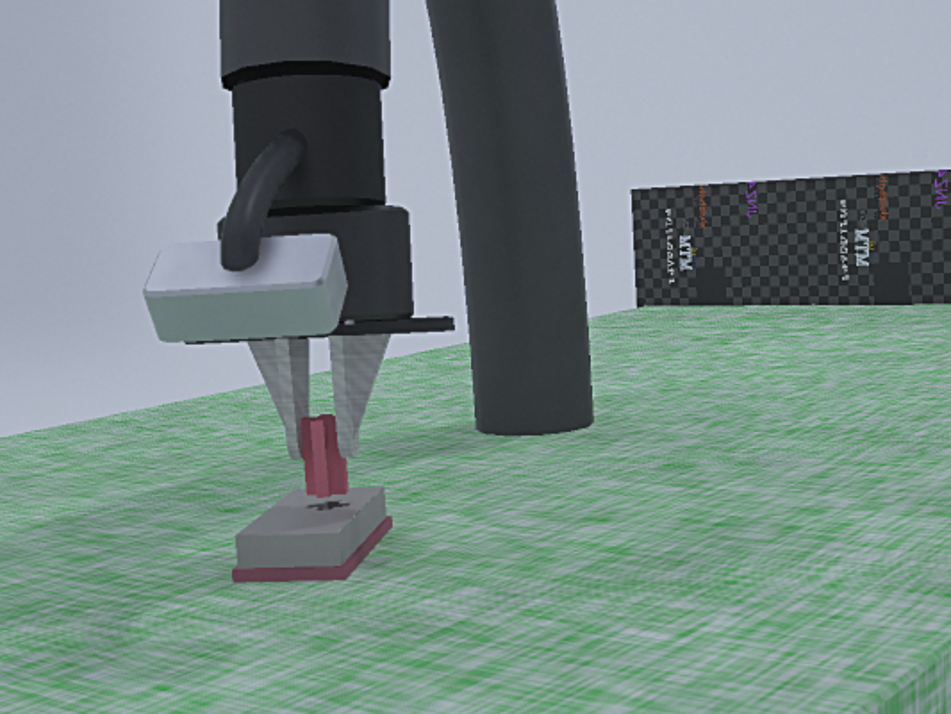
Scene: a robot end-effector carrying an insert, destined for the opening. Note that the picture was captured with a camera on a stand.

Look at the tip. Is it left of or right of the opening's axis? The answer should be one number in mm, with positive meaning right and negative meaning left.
0
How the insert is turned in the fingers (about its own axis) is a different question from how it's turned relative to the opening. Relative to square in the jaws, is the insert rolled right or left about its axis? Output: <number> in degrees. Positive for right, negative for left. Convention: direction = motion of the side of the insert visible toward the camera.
0
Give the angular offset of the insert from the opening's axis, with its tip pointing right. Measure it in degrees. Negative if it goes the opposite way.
0
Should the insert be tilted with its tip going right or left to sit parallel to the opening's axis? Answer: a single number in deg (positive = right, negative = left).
0
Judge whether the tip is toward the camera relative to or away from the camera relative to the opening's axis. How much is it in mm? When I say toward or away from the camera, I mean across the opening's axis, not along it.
Hard to tell from this view: somewhere between 6 mm toward and 10 mm away. A closer look or another angle would help.
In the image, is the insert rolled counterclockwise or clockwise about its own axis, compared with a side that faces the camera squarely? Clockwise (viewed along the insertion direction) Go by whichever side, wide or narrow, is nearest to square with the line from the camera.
Clockwise
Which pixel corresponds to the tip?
[327, 493]
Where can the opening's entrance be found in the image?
[328, 505]
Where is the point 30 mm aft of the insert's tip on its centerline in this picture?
[322, 424]
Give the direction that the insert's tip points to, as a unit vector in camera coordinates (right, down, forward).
[0.07, 0.99, 0.16]
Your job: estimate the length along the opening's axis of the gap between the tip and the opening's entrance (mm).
5 mm
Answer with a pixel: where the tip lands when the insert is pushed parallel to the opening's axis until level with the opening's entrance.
[328, 505]
